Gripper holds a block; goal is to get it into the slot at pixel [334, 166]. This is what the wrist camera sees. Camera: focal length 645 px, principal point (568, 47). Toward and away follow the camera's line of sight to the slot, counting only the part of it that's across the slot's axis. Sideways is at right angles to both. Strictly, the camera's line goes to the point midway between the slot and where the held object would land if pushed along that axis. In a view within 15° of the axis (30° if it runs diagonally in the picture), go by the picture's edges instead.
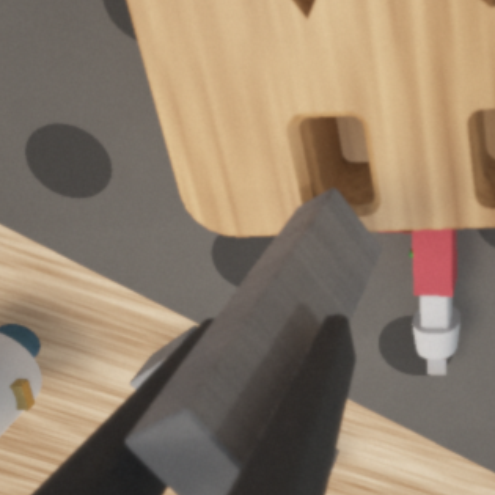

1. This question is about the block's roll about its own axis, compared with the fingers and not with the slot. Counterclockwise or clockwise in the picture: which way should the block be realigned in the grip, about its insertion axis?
clockwise
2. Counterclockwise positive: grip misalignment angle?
+27.2°
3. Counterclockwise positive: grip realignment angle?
-27.2°
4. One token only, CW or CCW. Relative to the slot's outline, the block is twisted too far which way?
CCW
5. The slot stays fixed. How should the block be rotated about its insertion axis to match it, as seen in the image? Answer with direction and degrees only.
clockwise 27.2 degrees
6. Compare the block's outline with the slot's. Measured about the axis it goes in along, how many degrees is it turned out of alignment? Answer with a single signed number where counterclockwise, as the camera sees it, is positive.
+27.2 degrees
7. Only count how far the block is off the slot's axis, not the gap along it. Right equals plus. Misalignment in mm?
8.8 mm
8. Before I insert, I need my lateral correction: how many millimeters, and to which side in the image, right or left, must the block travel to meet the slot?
8.8 mm, left
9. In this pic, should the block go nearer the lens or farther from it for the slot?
Nearer
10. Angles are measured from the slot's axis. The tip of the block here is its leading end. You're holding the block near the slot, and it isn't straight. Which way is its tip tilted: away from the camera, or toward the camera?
away
